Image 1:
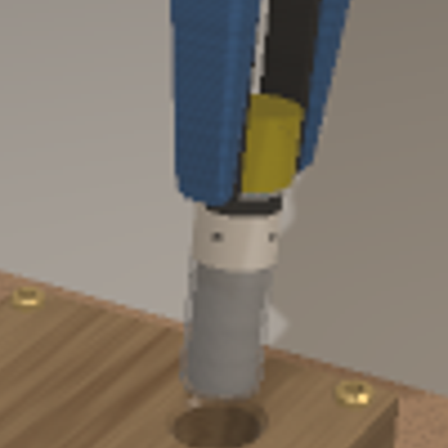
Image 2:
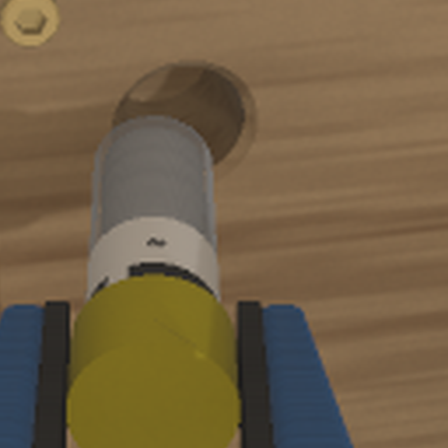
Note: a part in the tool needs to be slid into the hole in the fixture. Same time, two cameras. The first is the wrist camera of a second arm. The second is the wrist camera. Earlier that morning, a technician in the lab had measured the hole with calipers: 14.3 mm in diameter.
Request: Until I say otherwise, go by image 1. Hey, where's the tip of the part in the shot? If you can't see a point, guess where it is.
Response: x=219, y=387

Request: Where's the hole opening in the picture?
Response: x=216, y=421

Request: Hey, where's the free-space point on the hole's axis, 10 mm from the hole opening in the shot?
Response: x=216, y=367

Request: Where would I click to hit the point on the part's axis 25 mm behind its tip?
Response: x=235, y=234

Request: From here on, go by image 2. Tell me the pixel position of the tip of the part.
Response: x=153, y=162

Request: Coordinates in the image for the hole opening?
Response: x=184, y=127

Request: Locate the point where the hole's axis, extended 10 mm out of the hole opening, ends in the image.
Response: x=202, y=172

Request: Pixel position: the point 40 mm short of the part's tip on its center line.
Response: x=153, y=384

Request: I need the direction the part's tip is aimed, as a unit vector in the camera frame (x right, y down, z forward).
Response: [0.00, -0.50, 0.87]

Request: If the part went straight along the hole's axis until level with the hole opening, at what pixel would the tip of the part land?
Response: x=147, y=147

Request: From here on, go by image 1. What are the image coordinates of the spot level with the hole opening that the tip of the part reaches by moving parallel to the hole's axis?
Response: x=219, y=405

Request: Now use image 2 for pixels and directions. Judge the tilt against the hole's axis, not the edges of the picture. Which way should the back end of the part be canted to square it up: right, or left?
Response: It should be canted right.

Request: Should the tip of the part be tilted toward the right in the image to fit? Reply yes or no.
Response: no

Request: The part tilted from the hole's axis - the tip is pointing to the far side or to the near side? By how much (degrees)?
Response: Far side, 3 degrees

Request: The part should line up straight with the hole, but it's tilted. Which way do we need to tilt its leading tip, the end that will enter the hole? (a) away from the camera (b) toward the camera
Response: b

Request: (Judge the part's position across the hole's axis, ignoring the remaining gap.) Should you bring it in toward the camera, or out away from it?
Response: In toward the camera

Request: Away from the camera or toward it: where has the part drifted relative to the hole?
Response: Away from it
